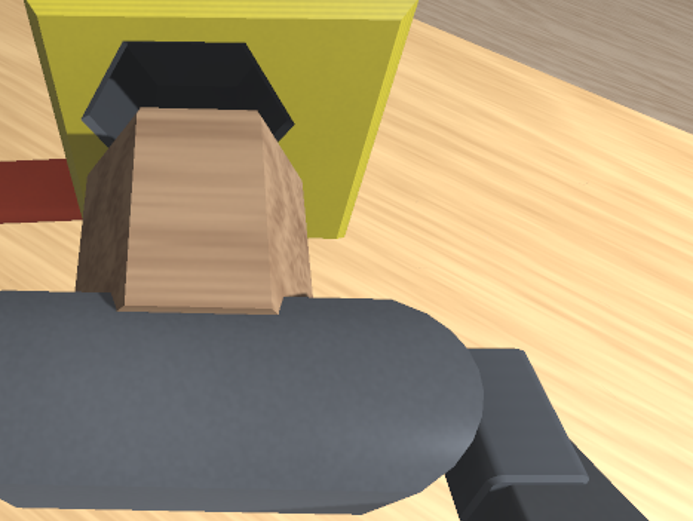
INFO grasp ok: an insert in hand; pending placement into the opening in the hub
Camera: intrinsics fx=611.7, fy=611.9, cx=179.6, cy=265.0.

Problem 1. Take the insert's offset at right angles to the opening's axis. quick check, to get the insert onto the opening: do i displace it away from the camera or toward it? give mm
away from the camera, 1.0 mm
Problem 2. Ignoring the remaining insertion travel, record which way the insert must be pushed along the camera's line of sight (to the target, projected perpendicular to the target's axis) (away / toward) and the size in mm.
Away, 1.0 mm
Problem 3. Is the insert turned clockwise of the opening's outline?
Yes.
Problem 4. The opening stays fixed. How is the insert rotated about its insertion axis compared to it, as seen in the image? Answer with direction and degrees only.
clockwise 3 degrees
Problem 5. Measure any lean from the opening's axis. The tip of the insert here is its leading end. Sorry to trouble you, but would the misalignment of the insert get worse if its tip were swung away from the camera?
No
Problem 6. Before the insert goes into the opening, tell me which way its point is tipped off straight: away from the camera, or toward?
Toward
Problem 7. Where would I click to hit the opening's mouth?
(186, 121)
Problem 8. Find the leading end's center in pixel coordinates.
(194, 169)
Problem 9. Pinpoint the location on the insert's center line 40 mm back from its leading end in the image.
(192, 450)
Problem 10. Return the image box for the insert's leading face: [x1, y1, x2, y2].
[98, 107, 291, 217]
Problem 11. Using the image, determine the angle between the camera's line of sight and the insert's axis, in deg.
53 degrees
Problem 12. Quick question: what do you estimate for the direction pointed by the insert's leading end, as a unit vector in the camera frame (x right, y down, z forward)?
[0.02, -0.88, 0.47]
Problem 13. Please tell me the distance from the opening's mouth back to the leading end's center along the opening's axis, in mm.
10.9 mm
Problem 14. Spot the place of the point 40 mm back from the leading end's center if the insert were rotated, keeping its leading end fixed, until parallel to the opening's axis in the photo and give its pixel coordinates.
(173, 439)
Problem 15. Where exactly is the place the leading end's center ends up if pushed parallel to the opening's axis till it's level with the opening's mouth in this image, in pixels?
(199, 118)
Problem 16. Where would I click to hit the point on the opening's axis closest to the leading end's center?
(181, 173)
